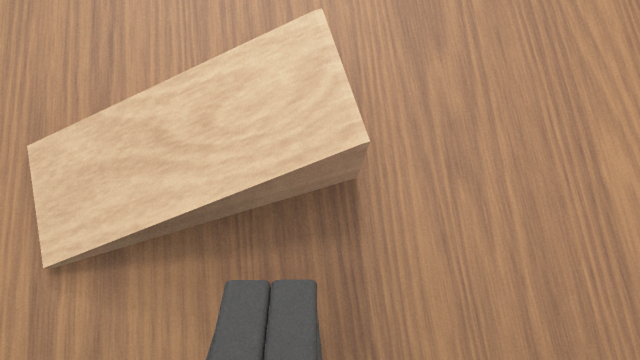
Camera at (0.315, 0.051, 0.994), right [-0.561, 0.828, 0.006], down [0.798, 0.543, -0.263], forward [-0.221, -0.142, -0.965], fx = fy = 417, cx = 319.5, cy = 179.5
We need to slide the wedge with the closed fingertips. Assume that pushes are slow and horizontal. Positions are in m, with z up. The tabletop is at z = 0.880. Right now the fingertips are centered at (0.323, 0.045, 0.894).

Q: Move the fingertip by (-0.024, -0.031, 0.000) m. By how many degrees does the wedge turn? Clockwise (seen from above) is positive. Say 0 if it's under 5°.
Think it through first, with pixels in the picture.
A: The push goes from (273, 307) to (228, 152).
In the picture, it goes mostly up.
The center of mass is at (227, 139). Projected to the push's height, it's at (224, 134).
The push's line passes through the center of mass.
Pushing up, through the center of mass, slides it with almost no turn.
Answer: 0
